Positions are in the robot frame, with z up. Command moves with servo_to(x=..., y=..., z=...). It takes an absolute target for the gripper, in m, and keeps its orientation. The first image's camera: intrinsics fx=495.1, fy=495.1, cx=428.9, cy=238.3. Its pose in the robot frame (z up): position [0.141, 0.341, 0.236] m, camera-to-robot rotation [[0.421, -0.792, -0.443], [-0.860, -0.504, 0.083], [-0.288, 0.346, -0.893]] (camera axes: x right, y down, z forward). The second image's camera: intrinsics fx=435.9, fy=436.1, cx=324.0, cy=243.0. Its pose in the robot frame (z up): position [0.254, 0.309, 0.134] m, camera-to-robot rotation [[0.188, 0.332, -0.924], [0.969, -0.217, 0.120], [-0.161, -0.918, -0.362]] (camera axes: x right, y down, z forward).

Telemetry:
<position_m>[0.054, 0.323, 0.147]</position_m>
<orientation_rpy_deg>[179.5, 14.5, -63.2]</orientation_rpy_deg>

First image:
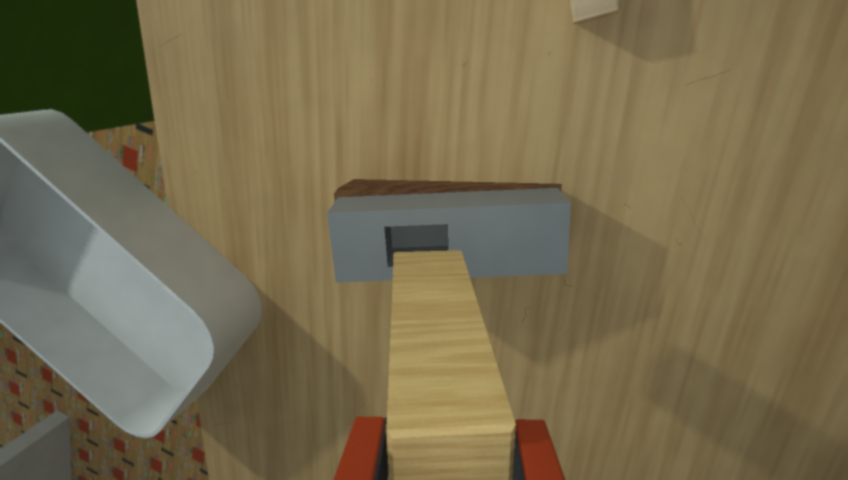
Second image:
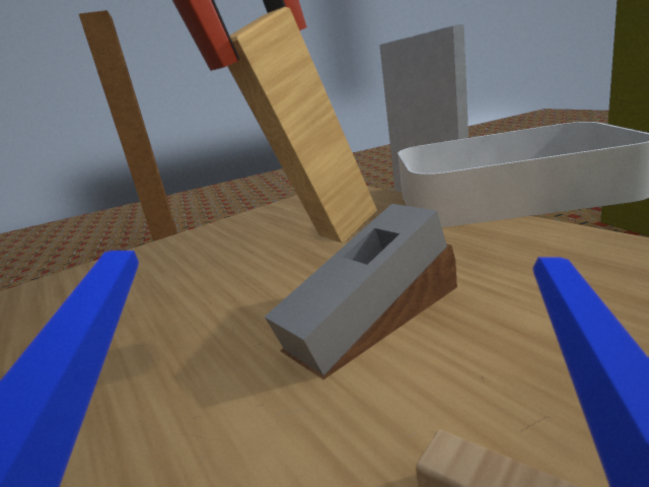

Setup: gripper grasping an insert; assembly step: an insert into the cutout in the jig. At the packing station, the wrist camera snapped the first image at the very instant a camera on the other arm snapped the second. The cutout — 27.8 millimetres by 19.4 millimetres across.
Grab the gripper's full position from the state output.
[0.054, 0.323, 0.147]
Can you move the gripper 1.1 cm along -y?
servo_to(x=0.054, y=0.312, z=0.147)
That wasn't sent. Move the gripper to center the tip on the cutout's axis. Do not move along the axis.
servo_to(x=0.056, y=0.330, z=0.148)
